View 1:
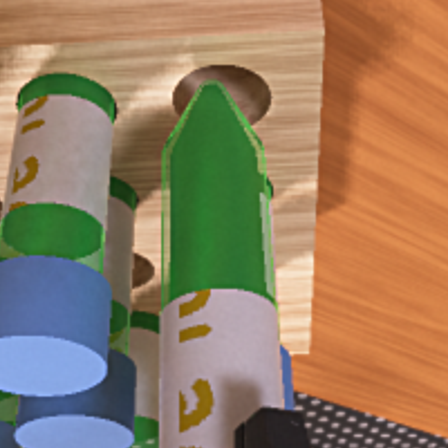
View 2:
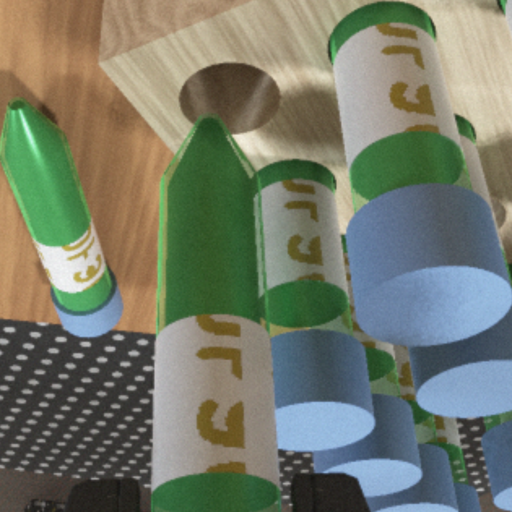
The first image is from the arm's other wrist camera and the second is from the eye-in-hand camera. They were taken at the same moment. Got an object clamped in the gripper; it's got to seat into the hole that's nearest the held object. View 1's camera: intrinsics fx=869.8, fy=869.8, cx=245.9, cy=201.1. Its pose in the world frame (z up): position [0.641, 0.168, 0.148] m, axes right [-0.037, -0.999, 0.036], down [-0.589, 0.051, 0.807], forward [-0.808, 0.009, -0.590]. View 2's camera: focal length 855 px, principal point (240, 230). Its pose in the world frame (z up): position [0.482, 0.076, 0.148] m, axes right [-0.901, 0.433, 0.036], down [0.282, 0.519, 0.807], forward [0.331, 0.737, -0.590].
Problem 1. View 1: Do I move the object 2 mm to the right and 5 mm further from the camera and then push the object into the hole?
Yes. It's already straight, so go ahead.
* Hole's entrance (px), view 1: (221, 100)
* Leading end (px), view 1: (211, 87)
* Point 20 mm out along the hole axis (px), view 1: (224, 190)
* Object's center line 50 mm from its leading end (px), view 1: (220, 352)
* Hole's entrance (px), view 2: (230, 100)
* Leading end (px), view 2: (209, 121)
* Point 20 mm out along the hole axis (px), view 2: (233, 189)
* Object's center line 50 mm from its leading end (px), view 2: (213, 377)
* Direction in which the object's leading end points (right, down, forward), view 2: [-0.03, -0.80, 0.60]
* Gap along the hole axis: 1 mm
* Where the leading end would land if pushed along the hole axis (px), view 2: (209, 115)
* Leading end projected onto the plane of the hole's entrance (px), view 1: (211, 81)
